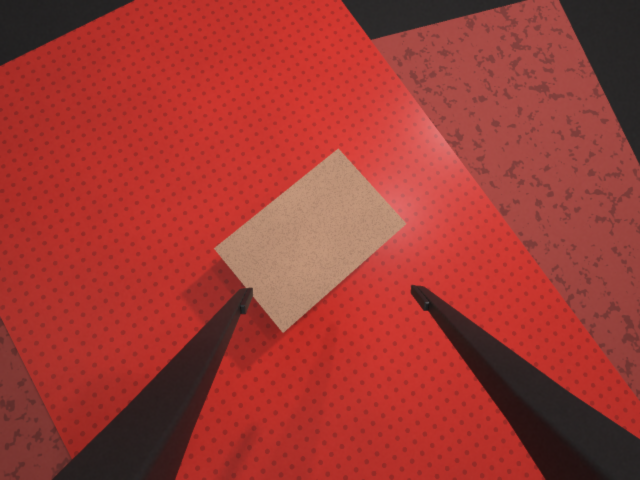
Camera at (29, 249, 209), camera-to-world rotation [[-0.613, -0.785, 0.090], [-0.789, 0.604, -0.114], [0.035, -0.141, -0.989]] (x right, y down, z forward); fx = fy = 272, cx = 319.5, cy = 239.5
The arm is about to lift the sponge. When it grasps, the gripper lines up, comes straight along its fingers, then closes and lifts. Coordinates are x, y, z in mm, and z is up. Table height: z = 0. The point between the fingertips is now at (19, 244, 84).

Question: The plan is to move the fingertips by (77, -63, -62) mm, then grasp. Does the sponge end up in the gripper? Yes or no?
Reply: No

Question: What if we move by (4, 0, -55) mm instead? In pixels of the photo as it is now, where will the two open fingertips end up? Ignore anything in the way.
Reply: (267, 282) and (376, 281)

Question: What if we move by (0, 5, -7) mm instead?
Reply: (247, 297) and (396, 295)

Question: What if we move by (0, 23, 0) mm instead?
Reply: (209, 324) and (370, 321)
